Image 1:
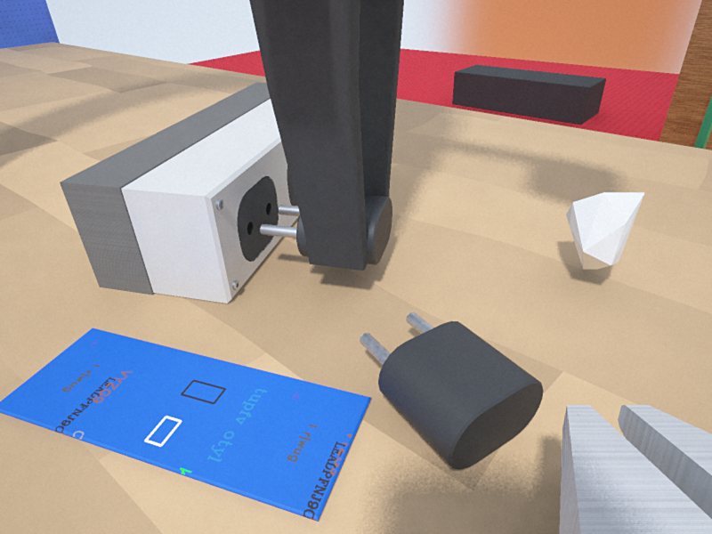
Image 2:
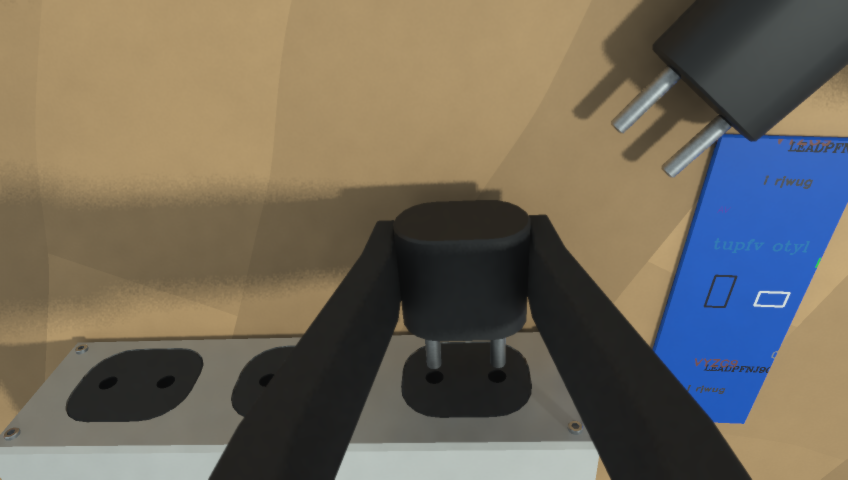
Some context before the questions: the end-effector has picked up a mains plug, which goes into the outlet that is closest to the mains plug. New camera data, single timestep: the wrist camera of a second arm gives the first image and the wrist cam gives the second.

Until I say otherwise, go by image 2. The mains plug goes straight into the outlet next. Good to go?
Yes. It's lined up and straight, so slide it straight in.
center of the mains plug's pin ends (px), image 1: (270, 219)
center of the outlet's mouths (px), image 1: (259, 218)
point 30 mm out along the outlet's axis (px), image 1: (325, 224)
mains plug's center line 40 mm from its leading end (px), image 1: (360, 227)
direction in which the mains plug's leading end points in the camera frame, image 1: [-0.96, -0.11, 0.24]
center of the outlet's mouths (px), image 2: (465, 376)
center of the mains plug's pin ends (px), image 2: (466, 364)
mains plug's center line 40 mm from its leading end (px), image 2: (462, 251)
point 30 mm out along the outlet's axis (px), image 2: (462, 297)
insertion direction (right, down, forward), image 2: [0.06, 0.85, 0.52]
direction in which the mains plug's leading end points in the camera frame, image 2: [0.06, 0.85, 0.52]
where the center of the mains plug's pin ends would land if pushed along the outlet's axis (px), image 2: (466, 377)
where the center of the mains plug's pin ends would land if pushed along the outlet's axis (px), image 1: (259, 217)
